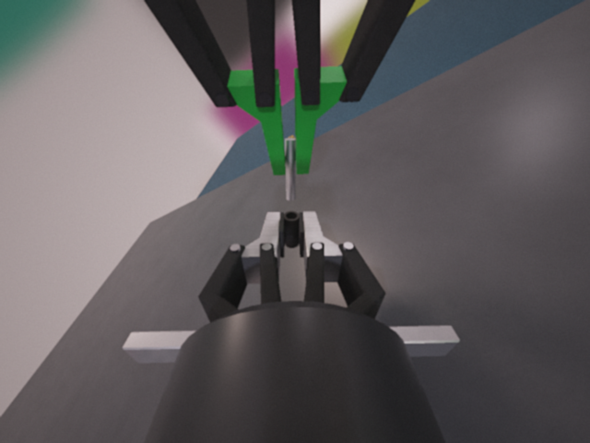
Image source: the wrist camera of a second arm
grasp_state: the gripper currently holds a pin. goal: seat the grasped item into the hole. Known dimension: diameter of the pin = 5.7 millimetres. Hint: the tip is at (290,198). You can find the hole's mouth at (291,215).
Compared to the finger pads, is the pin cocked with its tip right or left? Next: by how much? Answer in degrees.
2 deg left
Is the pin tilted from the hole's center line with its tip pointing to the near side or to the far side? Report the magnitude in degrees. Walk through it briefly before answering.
Tip at (290,198)
30 mm back along its center line: (290,147)
If it were straight, that would be at (290,149)
The difference has a component of 2.9 px to the far side
At about 0.72 px/mm, that's 2.9 / 0.72 = 4.0 mm
Its tail end leans asin(4.0 / 30) = 8° that way, so its tip points to the near side
Answer: 8 deg to the near side
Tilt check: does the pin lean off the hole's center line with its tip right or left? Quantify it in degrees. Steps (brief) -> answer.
Tip at (290,198)
30 mm back along its center line: (290,147)
If it were straight, that would be at (290,149)
The difference has a component of 0.1 px right
At about 1.92 px/mm, that's 0.1 / 1.92 = 0.1 mm
Its tail end leans asin(0.1 / 30) = 0° that way
Answer: 0 deg
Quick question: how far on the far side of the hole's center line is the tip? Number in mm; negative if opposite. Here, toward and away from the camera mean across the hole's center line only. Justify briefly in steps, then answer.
Tip at (290,198), hole at (291,215)
Gap along the axis ≈ 7.6 mm
Pushed straight in, it lands at (291,208)
Its miss has a component of 7.0 px to the far side
Scale that way ≈ 0.99 px/mm
Offset = 7.0 / 0.99 = 7.1 mm
Answer: +7.1
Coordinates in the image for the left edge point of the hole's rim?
(285,215)
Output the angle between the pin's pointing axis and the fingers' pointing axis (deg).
27
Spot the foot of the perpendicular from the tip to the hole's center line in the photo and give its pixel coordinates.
(291,205)
